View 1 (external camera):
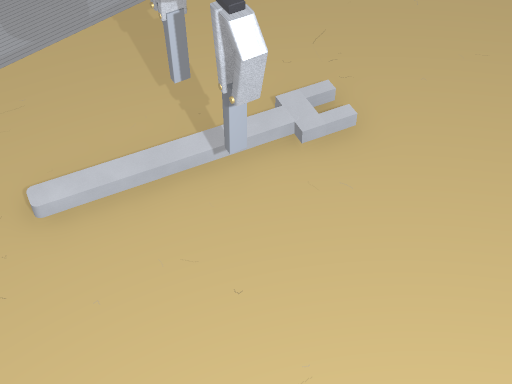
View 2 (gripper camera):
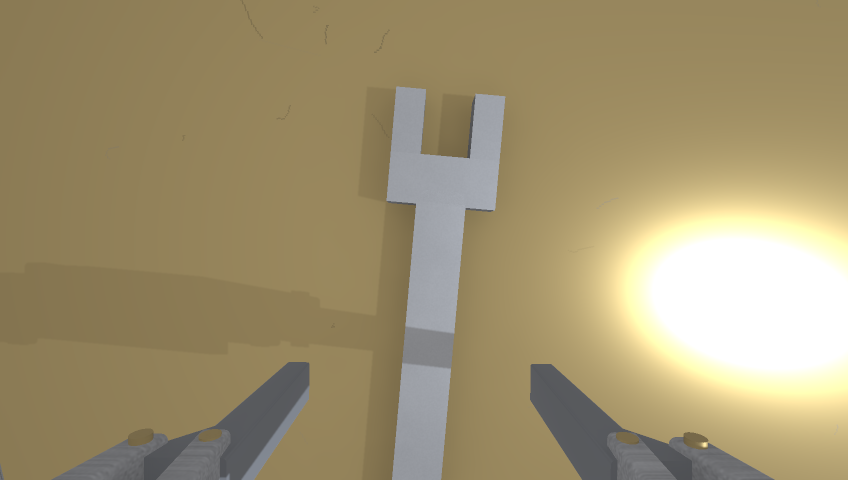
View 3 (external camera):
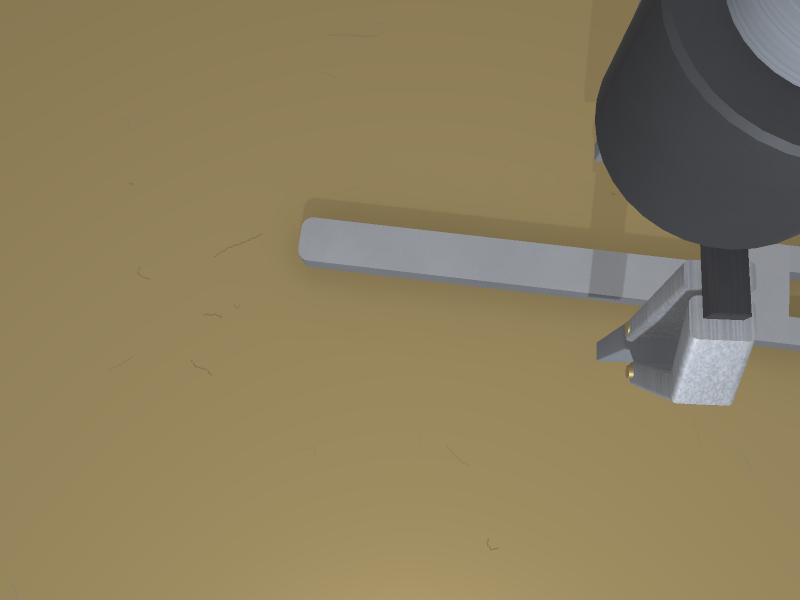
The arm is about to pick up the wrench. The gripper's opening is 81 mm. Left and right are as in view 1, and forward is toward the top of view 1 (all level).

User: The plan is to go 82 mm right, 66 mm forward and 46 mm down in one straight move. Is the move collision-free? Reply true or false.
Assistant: false
